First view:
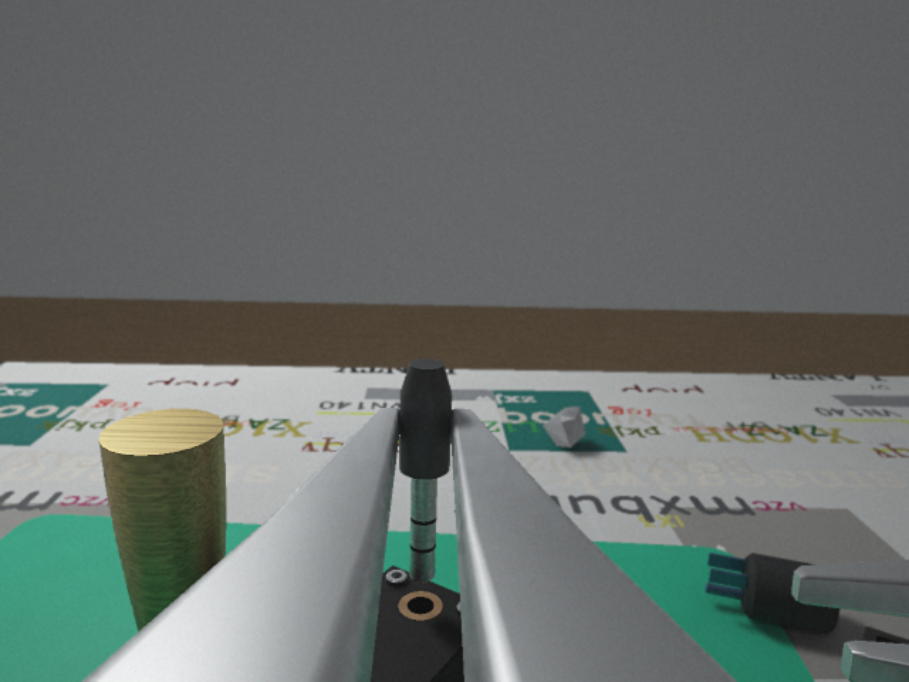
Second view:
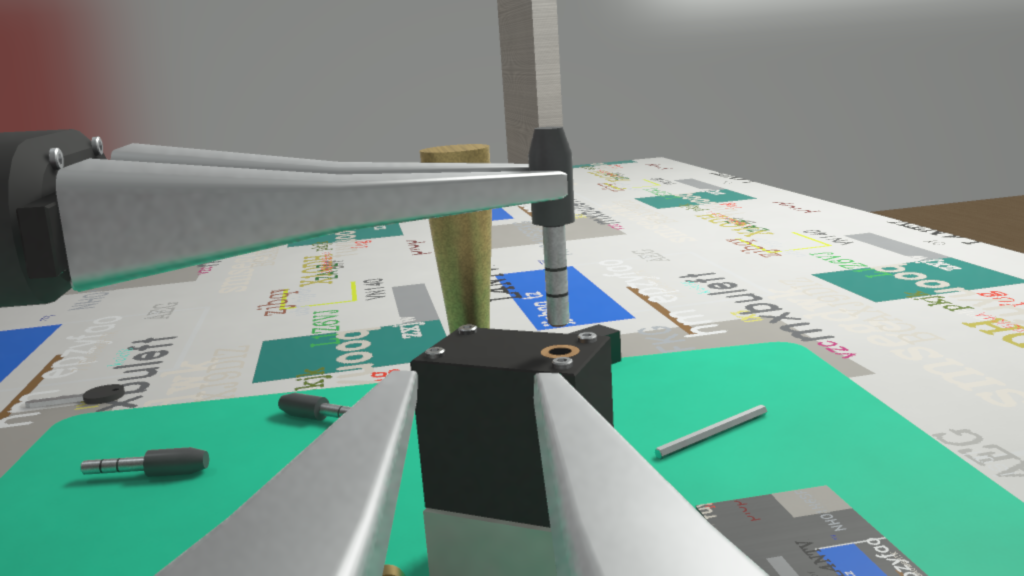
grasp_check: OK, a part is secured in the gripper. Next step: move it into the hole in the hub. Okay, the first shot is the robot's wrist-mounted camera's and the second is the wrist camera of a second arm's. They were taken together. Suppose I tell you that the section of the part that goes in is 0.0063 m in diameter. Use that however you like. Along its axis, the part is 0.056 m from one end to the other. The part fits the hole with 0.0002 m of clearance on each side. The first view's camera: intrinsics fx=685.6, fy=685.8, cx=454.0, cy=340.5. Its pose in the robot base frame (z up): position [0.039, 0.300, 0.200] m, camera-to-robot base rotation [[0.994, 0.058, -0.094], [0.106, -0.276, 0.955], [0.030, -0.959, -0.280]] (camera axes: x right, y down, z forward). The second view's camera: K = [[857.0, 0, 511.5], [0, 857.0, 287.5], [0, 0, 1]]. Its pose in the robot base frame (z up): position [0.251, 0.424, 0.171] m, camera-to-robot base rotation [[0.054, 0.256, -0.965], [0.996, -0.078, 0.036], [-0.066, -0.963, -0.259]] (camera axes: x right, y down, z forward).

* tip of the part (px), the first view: (422, 577)
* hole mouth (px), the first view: (420, 605)
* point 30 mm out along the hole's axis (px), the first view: (422, 498)
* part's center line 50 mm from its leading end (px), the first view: (426, 387)
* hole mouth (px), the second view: (560, 351)
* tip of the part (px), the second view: (558, 324)
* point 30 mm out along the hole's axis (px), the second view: (554, 250)
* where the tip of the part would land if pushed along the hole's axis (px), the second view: (560, 351)
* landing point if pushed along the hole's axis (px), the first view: (421, 605)
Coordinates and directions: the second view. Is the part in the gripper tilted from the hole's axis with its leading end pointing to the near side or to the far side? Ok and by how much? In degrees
0 degrees
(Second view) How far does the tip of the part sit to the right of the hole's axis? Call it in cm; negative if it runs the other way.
0.00
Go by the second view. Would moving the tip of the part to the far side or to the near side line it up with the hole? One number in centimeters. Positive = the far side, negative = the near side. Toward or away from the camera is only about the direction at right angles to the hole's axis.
0.02
